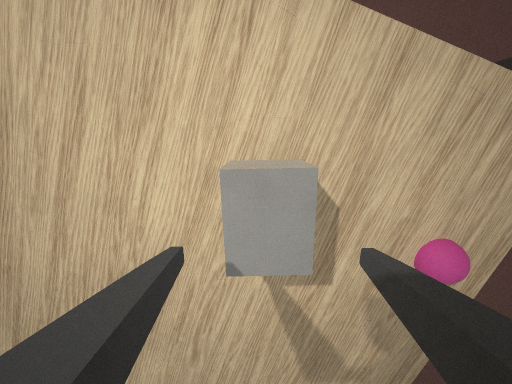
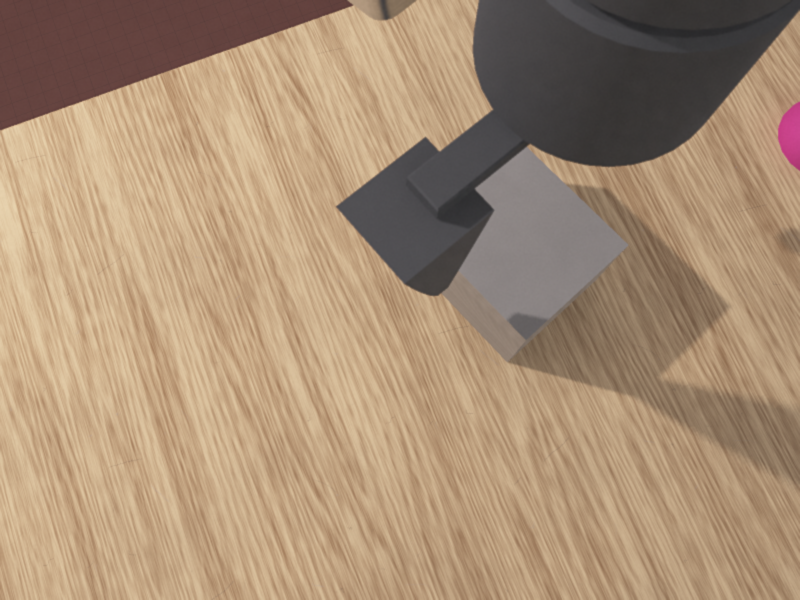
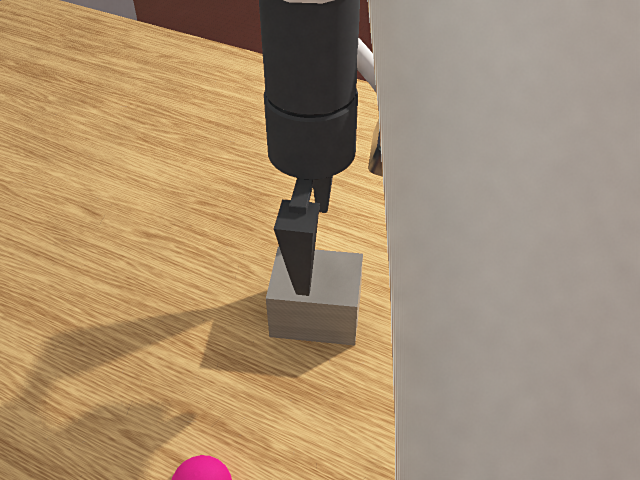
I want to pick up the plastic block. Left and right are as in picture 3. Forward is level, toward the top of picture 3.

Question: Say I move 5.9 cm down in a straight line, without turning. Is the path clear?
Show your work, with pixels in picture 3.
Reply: Path of the gripper's tip: (313, 249) to (314, 297)
Height above the table: 8.2 cm to 2.2 cm
Nothing is in the way.
Answer: Yes
